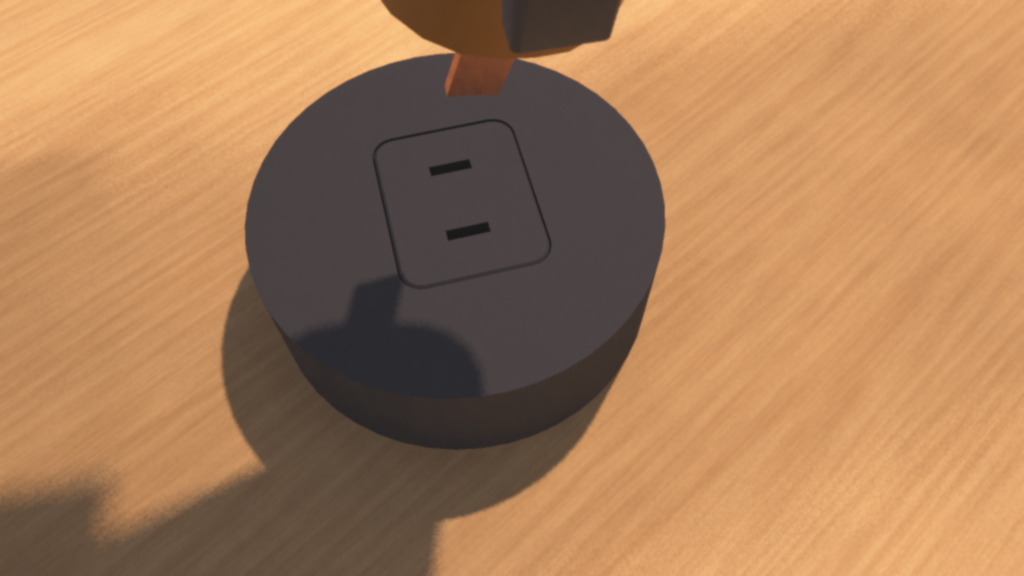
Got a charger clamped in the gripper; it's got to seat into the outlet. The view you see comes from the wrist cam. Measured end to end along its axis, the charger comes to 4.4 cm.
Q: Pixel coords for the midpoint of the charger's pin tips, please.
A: (463, 44)
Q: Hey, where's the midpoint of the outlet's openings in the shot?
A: (459, 198)
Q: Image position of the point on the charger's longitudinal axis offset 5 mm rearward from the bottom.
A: (471, 20)
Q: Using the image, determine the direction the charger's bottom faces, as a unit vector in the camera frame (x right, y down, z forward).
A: [-0.24, 0.28, 0.93]
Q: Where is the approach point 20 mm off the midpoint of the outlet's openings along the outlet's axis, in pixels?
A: (450, 111)
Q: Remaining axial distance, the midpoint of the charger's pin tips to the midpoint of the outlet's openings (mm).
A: 34.4 mm
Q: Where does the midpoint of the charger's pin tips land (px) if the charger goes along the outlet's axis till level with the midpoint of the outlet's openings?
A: (475, 210)
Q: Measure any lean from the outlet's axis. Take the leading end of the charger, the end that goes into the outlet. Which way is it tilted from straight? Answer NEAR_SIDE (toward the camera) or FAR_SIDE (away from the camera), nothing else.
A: FAR_SIDE
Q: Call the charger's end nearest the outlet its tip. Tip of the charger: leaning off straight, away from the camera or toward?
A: Away
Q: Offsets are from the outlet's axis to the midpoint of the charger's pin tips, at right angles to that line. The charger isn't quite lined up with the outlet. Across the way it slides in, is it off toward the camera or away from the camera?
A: toward
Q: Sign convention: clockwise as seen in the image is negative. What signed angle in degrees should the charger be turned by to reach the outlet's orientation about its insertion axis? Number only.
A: 3.1
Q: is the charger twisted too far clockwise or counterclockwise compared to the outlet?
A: clockwise
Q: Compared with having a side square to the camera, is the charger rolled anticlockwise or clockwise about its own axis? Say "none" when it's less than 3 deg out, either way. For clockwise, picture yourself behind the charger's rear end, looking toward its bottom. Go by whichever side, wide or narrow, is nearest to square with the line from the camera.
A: Anticlockwise
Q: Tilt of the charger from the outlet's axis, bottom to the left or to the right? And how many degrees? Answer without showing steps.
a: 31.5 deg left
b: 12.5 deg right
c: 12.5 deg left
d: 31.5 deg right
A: c
